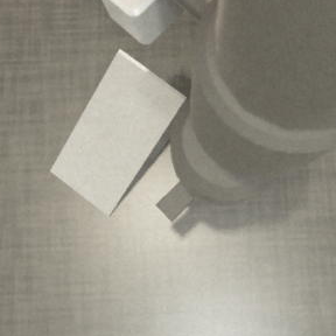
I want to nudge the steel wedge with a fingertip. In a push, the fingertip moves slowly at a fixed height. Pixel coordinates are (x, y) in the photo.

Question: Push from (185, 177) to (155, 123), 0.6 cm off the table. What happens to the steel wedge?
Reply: It slides, and turns counterclockwise by about 10° (seen from above).

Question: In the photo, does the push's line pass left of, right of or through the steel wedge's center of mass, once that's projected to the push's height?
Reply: Right of it

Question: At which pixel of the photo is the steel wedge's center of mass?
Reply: (127, 124)
